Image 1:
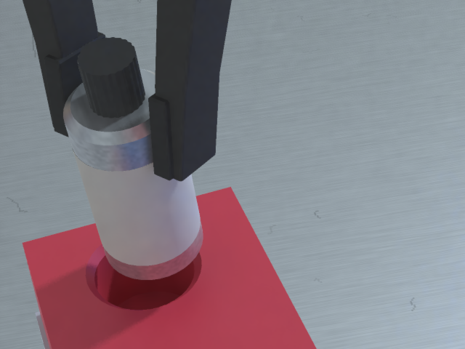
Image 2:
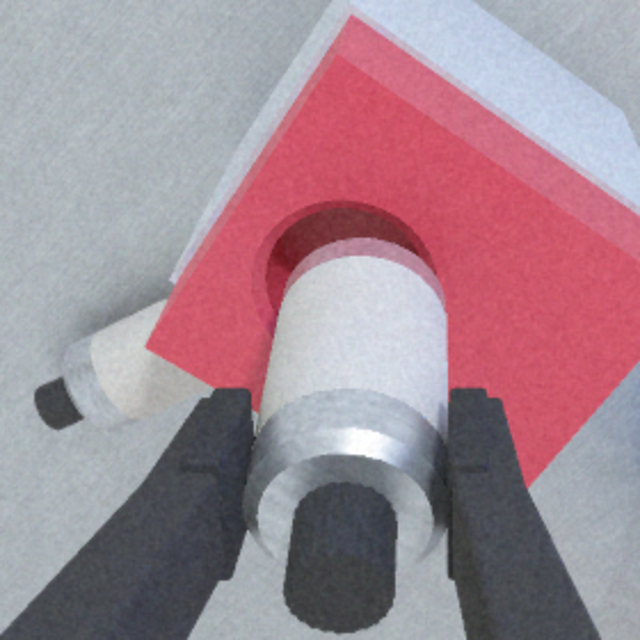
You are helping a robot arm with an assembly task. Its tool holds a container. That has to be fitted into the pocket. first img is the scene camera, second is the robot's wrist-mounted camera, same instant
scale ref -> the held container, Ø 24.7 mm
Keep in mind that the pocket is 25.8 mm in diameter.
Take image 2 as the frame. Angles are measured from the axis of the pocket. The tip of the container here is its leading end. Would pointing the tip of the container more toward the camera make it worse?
Yes
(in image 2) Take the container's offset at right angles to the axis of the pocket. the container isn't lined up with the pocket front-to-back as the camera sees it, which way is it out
forward, toward the camera
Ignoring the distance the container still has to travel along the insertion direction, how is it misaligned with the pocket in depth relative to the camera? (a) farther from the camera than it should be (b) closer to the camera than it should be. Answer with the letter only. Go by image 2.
b
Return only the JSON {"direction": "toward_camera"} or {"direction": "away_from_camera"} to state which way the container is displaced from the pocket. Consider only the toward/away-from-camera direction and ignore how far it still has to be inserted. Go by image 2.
{"direction": "toward_camera"}
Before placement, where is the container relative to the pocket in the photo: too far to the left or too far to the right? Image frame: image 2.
It's too far to the right.
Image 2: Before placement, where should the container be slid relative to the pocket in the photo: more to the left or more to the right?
It should be slid more to the left.
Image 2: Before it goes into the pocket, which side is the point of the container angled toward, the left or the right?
It's angled toward the left.
